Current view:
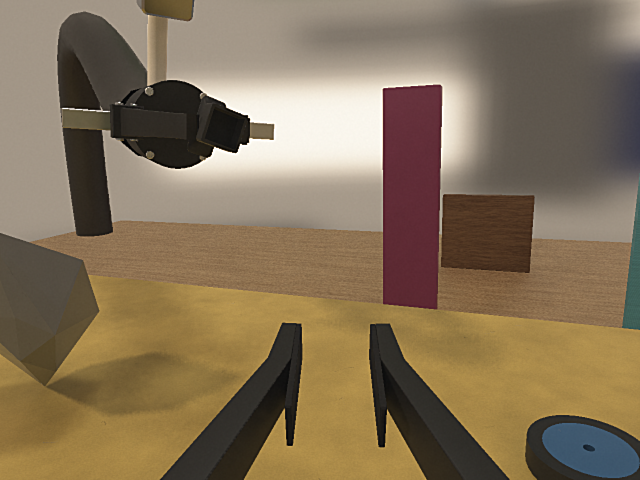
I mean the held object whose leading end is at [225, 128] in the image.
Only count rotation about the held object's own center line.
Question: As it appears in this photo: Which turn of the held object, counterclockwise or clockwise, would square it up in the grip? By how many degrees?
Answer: 17° counterclockwise

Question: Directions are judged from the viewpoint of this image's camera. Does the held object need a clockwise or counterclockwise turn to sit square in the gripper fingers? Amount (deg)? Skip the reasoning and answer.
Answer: 17° counterclockwise

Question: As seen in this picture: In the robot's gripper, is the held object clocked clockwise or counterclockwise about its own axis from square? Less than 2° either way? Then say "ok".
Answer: Clockwise
